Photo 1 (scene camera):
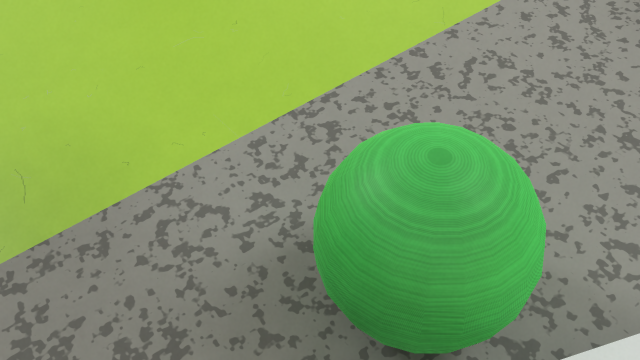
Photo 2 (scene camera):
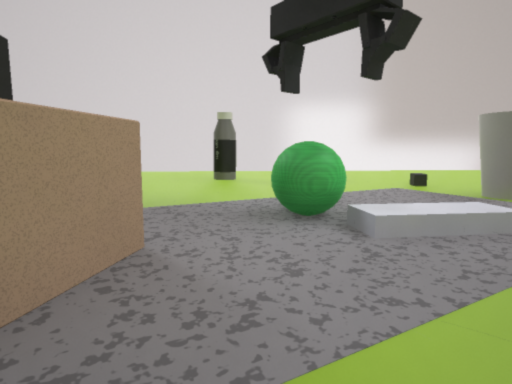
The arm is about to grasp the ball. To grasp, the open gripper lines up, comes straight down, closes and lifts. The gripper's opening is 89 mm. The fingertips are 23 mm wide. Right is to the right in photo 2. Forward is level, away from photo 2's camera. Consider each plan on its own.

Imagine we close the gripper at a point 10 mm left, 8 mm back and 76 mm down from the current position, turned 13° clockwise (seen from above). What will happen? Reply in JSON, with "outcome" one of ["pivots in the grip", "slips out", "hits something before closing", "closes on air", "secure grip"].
{"outcome": "secure grip"}

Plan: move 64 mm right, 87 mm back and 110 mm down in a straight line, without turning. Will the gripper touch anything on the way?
Yes

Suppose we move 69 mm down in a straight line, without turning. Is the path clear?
Yes.
